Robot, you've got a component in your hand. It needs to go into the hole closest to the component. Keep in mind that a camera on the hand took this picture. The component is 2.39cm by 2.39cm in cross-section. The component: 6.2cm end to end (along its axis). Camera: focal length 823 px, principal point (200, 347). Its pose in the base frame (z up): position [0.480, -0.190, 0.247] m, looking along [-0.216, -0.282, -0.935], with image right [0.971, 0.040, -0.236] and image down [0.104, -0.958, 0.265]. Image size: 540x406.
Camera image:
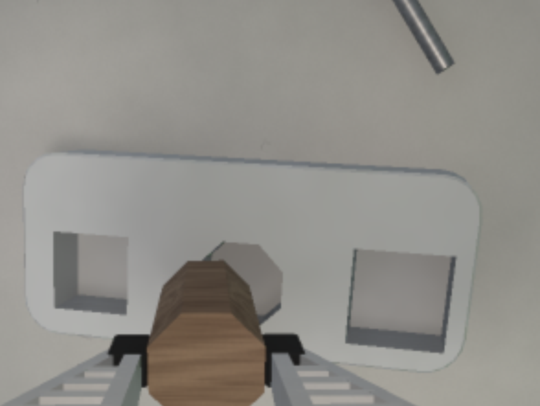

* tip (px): (206, 303)
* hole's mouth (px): (238, 286)
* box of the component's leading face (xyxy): [162, 260, 249, 344]
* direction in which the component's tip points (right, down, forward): [0.01, -0.27, 0.96]
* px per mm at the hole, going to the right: 3.5
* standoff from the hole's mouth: 8.9 mm
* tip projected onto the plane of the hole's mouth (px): (213, 296)

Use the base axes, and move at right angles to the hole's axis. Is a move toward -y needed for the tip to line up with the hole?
no

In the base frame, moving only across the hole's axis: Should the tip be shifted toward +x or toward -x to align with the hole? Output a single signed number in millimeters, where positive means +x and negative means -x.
7.2

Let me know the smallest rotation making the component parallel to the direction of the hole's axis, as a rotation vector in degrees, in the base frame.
[1, -13, 0]

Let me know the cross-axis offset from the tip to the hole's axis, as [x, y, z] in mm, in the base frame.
[7.2, 3.5, 0.0]

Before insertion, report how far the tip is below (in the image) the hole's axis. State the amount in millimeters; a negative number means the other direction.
3.2

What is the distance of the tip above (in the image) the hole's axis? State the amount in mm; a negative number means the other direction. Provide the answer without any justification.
-3.2

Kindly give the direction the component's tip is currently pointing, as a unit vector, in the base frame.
[-0.23, -0.01, -0.97]

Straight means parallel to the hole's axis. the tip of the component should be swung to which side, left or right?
right

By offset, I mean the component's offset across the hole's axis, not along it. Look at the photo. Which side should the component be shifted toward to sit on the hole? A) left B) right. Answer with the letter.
B
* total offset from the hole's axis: 8.0 mm
